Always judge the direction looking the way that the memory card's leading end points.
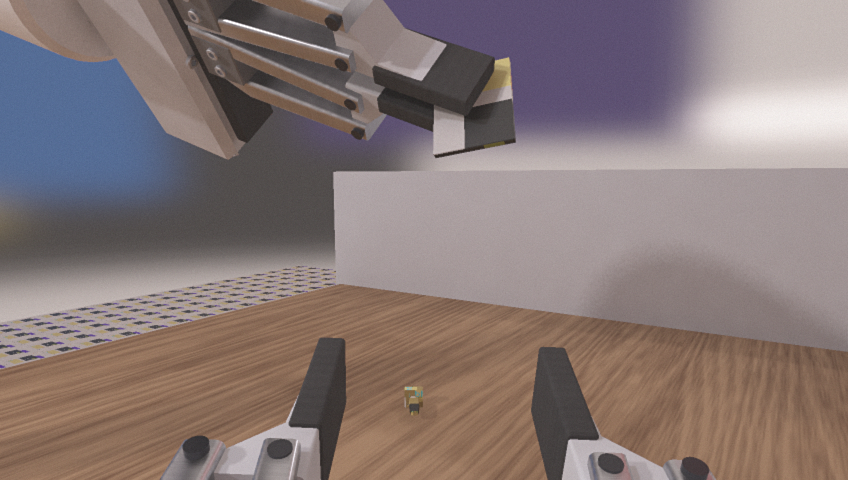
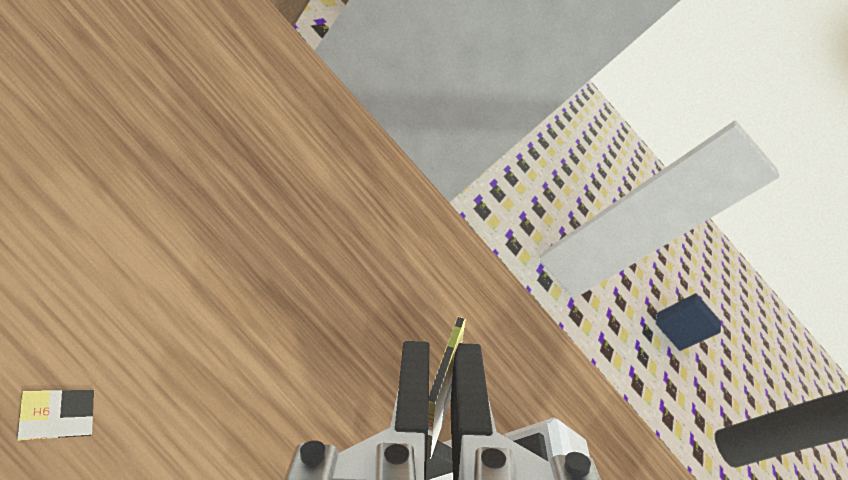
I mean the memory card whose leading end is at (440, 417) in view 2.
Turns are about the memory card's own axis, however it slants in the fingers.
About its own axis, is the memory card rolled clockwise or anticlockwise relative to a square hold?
clockwise
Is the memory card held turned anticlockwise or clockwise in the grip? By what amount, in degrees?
clockwise, 17°
